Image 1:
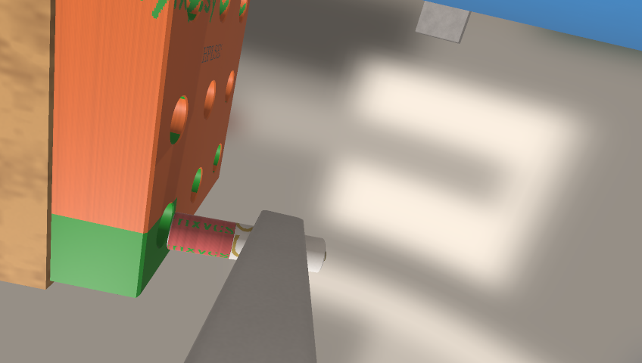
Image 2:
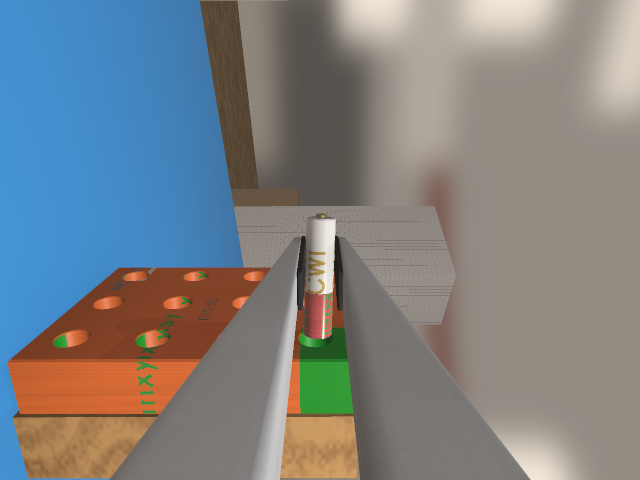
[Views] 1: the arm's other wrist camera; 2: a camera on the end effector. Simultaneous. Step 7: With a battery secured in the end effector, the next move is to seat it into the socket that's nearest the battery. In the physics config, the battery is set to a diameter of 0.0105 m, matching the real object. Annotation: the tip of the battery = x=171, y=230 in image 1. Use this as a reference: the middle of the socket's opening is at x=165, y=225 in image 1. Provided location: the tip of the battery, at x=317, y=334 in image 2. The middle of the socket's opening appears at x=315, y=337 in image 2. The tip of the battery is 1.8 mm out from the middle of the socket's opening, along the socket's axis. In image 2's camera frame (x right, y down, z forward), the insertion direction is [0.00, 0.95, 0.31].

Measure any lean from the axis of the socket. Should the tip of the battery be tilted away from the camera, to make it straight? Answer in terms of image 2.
Yes
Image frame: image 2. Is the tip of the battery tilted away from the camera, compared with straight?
No
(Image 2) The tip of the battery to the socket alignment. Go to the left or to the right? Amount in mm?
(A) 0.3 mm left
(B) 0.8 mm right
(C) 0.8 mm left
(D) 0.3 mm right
C
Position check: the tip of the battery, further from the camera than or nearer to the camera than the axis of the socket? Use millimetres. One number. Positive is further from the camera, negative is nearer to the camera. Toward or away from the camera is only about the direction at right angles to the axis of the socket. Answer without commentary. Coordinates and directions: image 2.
-0.6
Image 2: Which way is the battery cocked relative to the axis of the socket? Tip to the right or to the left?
Left
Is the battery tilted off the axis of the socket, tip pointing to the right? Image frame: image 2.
No
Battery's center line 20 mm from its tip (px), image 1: x=242, y=242
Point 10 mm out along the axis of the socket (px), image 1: x=201, y=233
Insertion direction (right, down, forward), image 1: [-0.97, -0.23, -0.09]
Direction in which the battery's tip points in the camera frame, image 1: [-0.95, -0.20, -0.24]
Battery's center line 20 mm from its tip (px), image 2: x=319, y=282
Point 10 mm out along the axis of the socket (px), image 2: x=315, y=313
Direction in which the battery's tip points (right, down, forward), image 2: [-0.03, 0.99, 0.16]
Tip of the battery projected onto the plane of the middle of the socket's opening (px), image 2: x=317, y=338
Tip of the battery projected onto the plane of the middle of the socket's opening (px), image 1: x=164, y=228
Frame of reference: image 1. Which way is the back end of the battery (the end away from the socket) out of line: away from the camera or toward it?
Away from the camera
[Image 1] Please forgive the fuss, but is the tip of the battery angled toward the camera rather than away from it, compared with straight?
Yes
